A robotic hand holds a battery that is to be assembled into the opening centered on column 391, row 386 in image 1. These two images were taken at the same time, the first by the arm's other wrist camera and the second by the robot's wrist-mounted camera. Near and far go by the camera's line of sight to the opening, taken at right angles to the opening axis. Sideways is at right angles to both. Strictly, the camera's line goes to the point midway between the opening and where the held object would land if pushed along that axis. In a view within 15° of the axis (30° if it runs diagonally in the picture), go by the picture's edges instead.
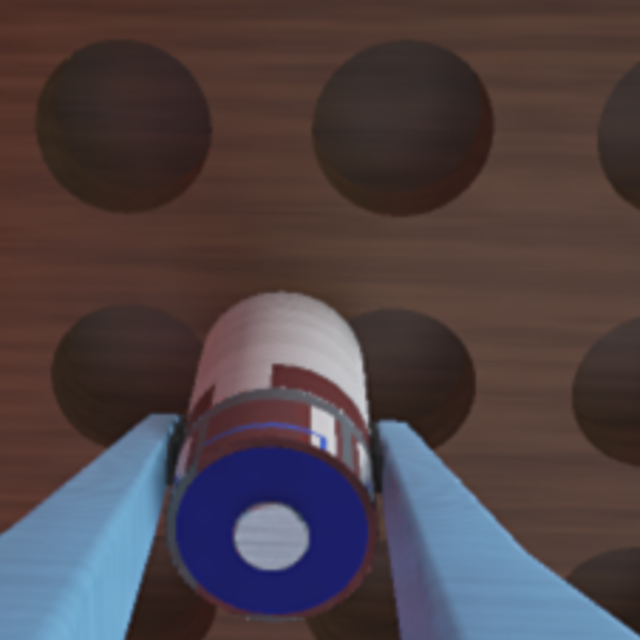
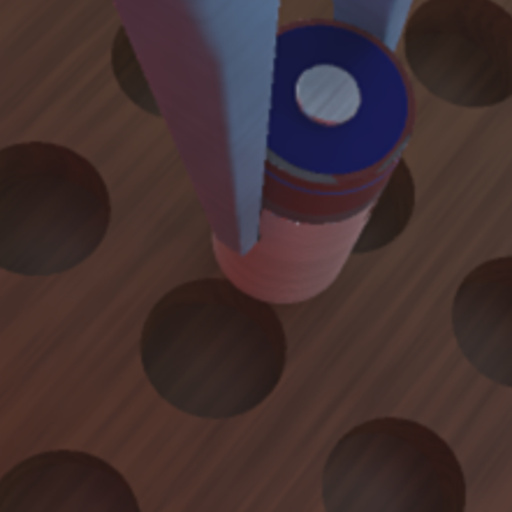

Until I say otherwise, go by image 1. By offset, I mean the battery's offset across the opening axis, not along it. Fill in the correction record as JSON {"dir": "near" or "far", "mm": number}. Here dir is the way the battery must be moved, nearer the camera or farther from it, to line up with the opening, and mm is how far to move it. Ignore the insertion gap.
{"dir": "far", "mm": 4.8}
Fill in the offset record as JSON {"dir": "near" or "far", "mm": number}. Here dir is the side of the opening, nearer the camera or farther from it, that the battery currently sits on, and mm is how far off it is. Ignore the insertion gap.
{"dir": "near", "mm": 4.8}
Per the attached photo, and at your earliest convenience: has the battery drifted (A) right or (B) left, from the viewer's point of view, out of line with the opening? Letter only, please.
B
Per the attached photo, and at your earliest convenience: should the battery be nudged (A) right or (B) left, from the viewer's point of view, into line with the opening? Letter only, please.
A
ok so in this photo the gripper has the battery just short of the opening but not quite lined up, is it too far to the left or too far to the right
too far to the left
